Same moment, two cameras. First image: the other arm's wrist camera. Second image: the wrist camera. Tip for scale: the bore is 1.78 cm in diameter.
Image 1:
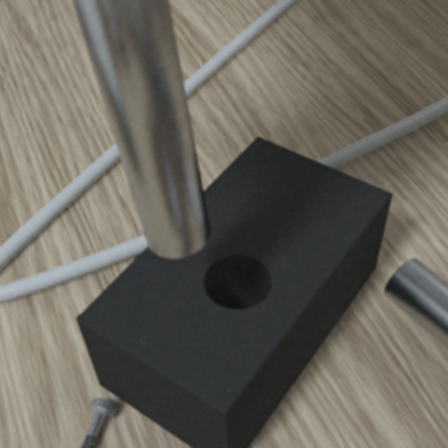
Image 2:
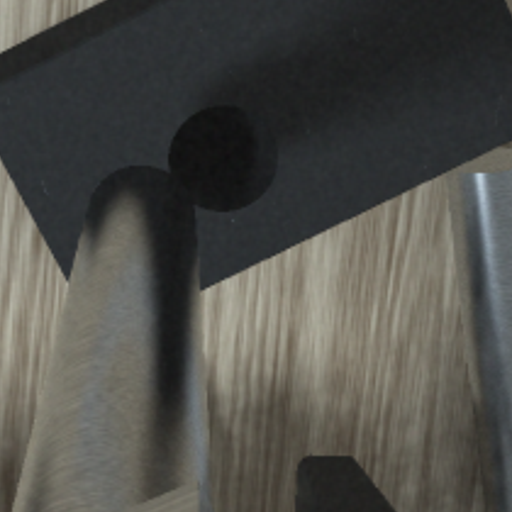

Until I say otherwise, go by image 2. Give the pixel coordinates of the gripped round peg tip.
(141, 217)
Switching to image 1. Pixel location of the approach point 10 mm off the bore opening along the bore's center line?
(236, 256)
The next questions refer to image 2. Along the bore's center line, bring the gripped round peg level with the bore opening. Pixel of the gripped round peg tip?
(133, 159)
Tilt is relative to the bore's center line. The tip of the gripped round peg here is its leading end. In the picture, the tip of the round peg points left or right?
right
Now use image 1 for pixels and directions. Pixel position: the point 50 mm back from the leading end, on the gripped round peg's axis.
(129, 35)
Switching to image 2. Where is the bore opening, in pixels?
(223, 159)
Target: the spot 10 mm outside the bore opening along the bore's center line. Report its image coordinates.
(231, 178)
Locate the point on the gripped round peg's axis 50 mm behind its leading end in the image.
(122, 418)
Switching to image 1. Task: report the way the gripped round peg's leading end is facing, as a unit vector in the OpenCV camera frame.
[0.11, 0.61, 0.79]
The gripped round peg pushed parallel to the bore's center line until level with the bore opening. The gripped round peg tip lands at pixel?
(187, 303)
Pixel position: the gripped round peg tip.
(177, 232)
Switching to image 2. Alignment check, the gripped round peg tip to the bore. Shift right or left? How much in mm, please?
Right, 14 mm
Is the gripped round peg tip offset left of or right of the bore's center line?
Left
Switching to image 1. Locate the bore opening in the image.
(237, 281)
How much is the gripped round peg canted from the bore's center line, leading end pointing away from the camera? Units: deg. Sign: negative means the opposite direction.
+2
